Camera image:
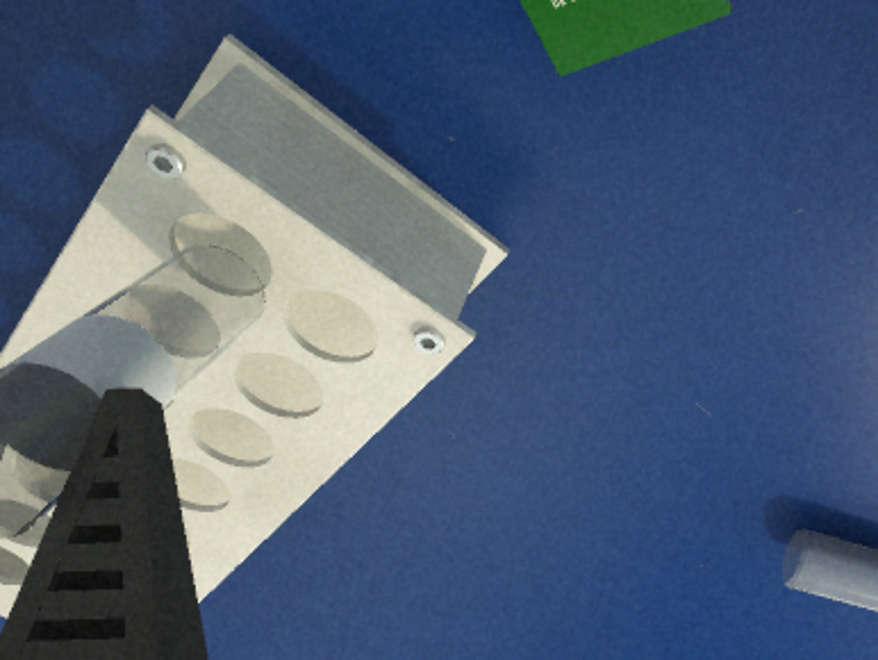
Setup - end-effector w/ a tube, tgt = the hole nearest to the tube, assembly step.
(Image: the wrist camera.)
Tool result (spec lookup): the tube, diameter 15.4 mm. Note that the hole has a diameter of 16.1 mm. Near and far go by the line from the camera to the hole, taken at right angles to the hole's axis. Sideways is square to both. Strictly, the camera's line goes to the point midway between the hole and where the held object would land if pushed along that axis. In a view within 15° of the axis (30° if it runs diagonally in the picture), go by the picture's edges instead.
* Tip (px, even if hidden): (219, 287)
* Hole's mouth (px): (221, 256)
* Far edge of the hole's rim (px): (200, 283)
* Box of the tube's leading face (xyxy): [175, 247, 262, 325]
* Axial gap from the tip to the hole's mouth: 0.004 m
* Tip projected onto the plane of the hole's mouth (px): (230, 272)
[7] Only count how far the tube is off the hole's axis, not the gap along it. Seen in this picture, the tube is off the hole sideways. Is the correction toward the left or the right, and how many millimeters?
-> Toward the left, 3 mm
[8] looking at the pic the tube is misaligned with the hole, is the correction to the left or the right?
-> to the left
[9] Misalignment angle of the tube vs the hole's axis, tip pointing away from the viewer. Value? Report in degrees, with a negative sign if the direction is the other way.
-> 11
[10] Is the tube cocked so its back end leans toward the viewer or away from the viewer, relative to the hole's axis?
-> Toward
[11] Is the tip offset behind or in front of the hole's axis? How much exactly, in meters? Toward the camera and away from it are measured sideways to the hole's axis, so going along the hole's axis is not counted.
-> 0.002 m behind
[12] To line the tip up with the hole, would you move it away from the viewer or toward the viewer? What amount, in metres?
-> 0.002 m toward
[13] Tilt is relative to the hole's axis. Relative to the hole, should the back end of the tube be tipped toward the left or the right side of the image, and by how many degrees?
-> Toward the right side, 8 degrees
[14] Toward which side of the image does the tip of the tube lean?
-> Right
